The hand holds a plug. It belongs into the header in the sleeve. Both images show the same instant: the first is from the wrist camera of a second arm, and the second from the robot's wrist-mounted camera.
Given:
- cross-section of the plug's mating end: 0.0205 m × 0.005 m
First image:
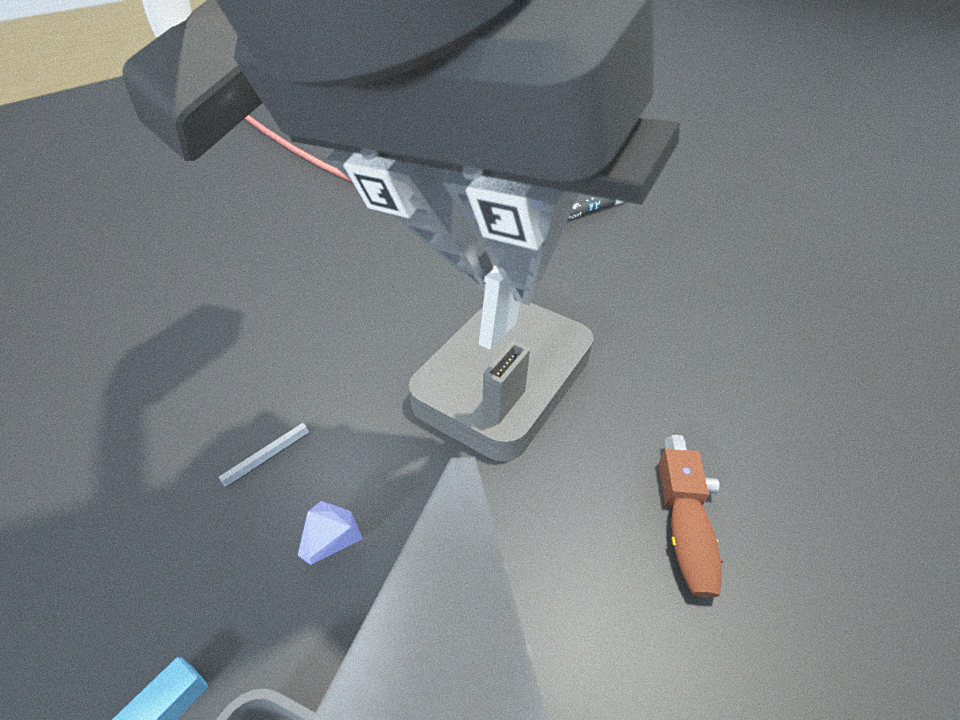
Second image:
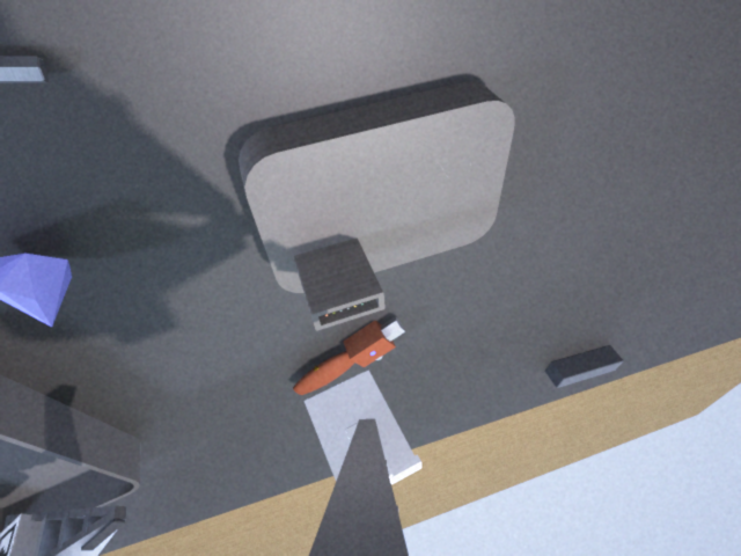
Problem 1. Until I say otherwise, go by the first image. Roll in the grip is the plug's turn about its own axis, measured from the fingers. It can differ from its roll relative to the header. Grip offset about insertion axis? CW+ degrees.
-4°
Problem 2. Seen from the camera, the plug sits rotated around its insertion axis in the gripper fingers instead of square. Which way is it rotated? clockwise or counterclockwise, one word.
counterclockwise
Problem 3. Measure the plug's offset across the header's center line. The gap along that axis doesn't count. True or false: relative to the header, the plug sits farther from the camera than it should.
False
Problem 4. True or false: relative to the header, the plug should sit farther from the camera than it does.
True
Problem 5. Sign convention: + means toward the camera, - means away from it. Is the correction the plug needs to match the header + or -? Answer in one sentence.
The correction is -.
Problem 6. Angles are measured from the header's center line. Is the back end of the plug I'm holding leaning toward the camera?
No.
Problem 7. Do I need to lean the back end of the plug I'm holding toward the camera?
Yes.
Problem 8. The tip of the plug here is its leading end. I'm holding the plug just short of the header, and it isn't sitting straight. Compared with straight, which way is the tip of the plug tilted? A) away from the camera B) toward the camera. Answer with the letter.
B
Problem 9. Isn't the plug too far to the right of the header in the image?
No
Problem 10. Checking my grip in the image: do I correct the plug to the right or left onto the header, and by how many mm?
Right, 4.5 mm
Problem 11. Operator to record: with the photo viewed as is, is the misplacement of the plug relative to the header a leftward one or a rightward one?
Leftward
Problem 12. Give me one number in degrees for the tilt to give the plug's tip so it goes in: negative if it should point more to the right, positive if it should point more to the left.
-4°
